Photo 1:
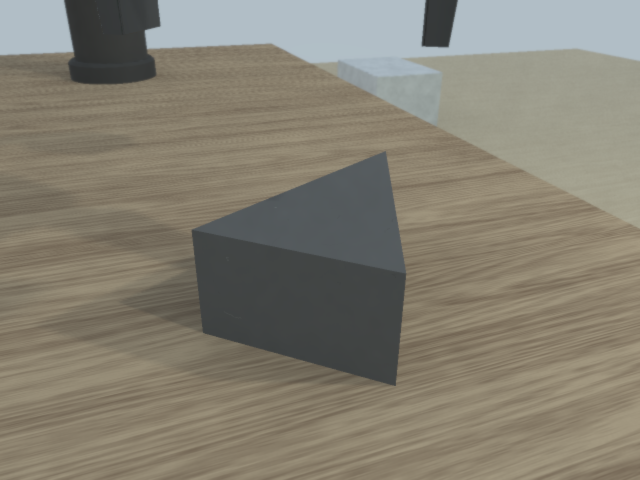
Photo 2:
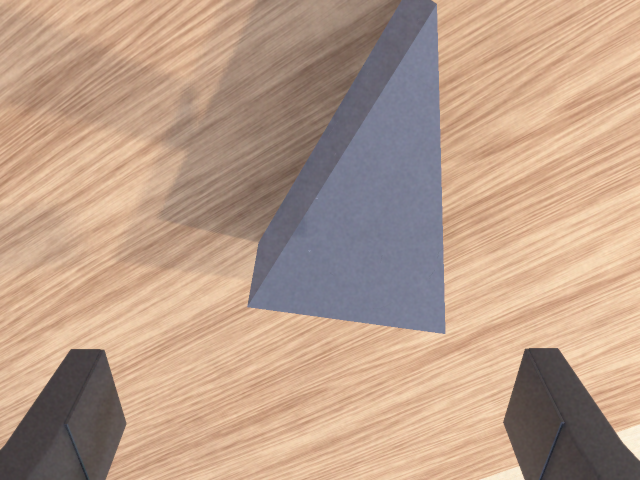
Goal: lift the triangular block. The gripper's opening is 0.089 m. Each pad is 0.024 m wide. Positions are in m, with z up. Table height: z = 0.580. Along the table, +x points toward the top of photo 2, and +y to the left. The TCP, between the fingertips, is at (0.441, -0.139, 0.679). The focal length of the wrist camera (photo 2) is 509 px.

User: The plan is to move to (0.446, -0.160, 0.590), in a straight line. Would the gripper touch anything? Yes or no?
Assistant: No

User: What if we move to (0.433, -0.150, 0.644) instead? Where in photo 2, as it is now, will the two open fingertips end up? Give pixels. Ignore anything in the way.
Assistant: (200, 313) and (506, 312)
